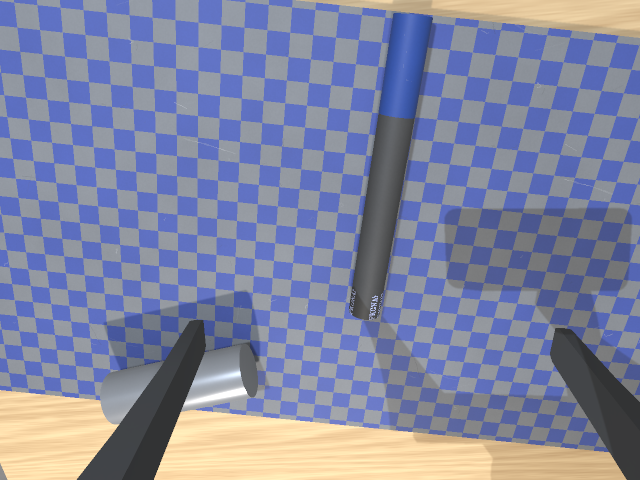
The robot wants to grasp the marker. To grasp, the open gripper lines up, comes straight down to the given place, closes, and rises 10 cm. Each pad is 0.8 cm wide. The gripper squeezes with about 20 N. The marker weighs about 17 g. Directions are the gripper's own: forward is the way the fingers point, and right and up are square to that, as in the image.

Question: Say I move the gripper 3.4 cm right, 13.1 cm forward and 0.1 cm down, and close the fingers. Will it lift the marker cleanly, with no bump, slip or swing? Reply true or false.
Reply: true

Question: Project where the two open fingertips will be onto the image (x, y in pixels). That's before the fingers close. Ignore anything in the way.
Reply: [347, 181] and [514, 183]

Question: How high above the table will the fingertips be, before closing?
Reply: 0.7 cm

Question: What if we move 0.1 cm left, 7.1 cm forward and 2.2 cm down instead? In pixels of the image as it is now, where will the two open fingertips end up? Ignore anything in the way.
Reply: [254, 277] and [463, 281]

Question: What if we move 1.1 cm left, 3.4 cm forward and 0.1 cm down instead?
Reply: [197, 268] and [466, 273]

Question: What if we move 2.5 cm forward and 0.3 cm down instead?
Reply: [228, 291] and [512, 296]

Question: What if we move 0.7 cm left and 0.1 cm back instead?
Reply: [172, 335] and [522, 343]
